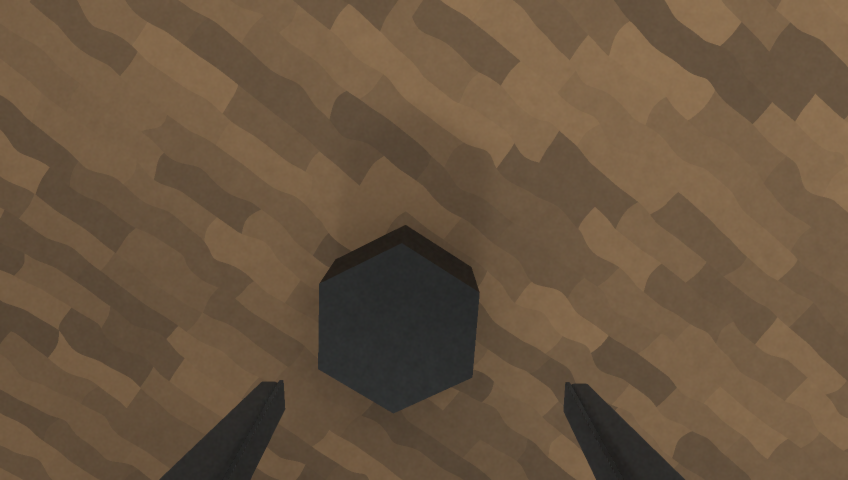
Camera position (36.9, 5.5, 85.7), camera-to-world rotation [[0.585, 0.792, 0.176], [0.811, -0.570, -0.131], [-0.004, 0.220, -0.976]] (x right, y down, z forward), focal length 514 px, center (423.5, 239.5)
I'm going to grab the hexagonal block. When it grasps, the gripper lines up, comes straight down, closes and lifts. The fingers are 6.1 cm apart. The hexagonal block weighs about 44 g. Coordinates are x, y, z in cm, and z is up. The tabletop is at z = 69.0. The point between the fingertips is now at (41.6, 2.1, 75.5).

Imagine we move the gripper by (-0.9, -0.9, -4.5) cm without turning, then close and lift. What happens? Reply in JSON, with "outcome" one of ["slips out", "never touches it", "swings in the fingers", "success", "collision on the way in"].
{"outcome": "success"}

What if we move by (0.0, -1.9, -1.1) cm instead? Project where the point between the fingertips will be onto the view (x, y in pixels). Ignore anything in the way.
(361, 413)

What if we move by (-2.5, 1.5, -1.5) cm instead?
(412, 249)
